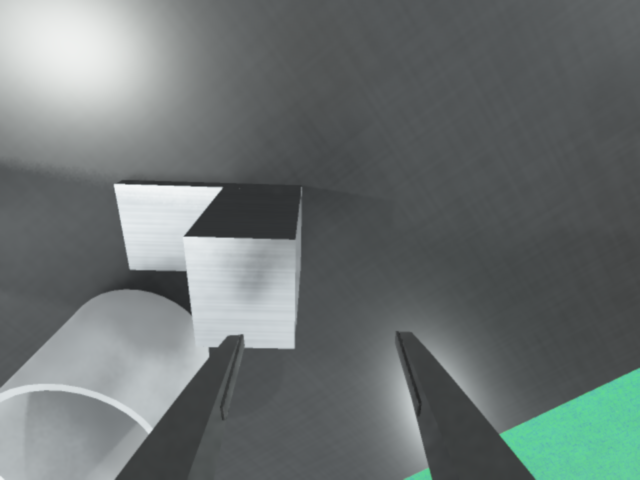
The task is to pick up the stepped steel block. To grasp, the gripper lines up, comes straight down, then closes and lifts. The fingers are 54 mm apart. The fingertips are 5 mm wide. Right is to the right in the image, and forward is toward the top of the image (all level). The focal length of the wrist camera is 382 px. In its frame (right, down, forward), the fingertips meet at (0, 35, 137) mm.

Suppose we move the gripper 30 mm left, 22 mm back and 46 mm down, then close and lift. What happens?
It slips out as the fingers close.
